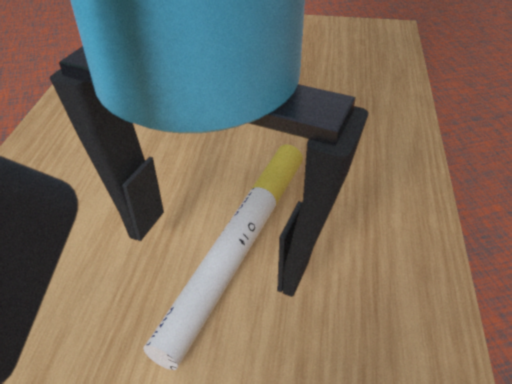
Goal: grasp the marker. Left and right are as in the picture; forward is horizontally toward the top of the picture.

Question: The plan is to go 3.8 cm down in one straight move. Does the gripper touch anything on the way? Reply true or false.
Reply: true
